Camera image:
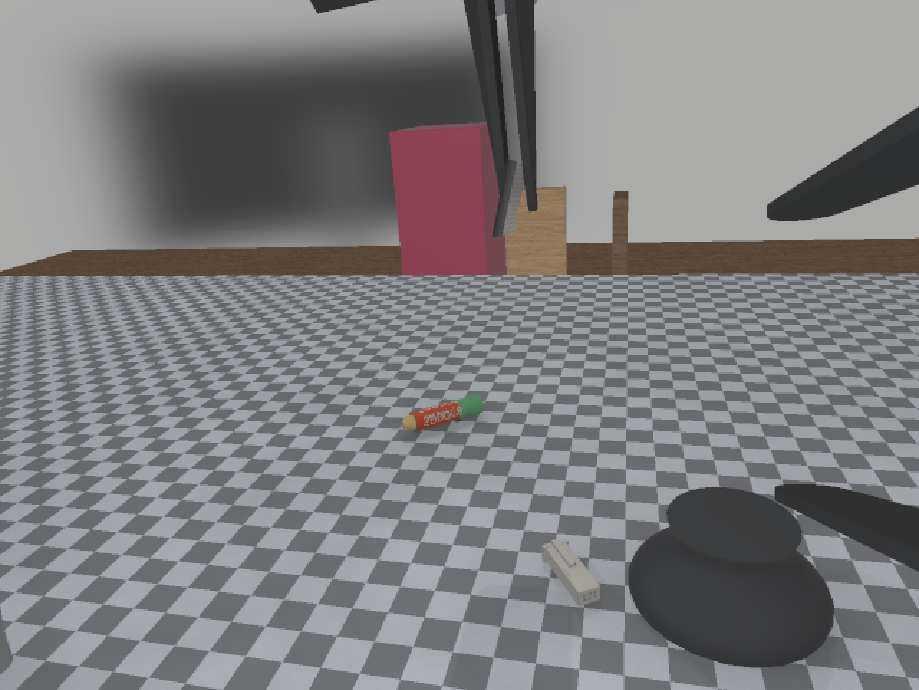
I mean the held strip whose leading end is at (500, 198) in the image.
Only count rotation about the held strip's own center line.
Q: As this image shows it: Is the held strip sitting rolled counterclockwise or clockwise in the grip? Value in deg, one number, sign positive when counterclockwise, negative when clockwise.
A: -20

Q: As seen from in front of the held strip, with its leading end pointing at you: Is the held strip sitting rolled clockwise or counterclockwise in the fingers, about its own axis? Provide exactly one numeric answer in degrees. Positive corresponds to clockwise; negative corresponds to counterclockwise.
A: +20

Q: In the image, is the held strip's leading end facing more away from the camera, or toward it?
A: toward

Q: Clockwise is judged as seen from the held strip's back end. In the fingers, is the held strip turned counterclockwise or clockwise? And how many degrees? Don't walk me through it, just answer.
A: counterclockwise, 20°
